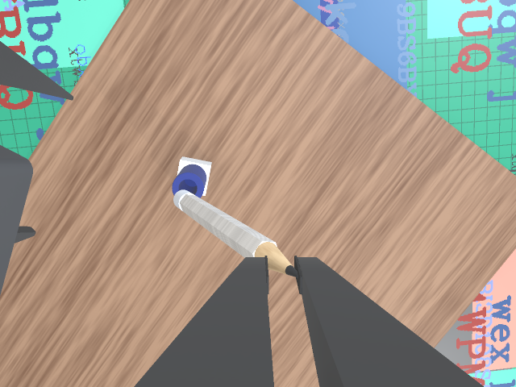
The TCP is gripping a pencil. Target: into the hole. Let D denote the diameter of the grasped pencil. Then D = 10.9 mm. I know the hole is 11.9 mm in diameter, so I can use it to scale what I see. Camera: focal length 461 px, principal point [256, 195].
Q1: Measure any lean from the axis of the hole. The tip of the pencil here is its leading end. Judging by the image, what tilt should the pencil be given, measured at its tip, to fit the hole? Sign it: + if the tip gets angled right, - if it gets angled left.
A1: 21°
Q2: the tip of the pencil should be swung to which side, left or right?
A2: right
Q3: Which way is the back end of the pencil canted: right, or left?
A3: It's canted right.
